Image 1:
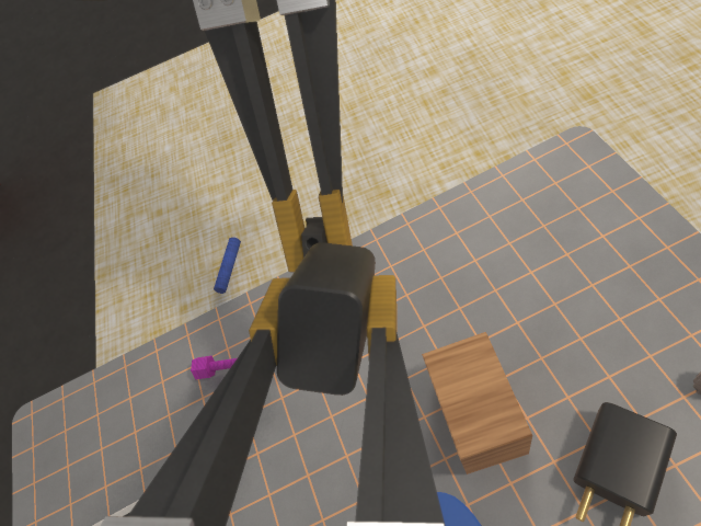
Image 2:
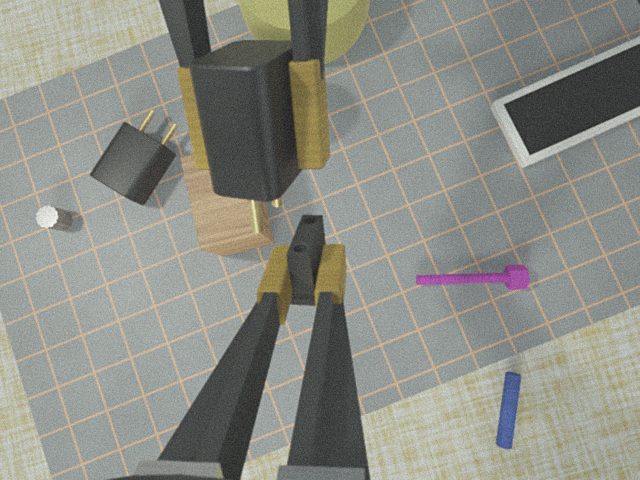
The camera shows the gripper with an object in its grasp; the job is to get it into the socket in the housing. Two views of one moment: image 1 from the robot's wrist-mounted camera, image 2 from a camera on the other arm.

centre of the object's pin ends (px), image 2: (268, 217)
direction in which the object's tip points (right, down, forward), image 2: [0.05, 0.83, 0.56]
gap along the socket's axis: 6 mm
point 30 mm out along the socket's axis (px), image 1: (301, 293)
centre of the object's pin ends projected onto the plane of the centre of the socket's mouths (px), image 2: (270, 230)

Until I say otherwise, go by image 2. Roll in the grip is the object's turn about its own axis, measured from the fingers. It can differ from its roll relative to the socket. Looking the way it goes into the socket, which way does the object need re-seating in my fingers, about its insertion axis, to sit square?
Counterclockwise
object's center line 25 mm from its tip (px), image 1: (336, 297)
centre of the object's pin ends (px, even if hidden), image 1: (346, 272)

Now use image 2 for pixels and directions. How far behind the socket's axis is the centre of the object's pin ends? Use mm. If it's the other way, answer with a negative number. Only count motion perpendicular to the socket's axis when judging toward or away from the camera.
6

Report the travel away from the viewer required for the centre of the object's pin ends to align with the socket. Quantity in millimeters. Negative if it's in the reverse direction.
-6
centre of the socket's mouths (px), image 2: (305, 233)

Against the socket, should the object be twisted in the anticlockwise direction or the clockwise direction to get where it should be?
anticlockwise
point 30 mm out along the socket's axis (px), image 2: (295, 159)
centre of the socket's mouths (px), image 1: (314, 265)
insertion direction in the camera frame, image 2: [0.09, 0.83, 0.55]
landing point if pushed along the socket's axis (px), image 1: (347, 267)

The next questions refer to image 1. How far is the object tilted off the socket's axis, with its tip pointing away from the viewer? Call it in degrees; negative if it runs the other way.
-1
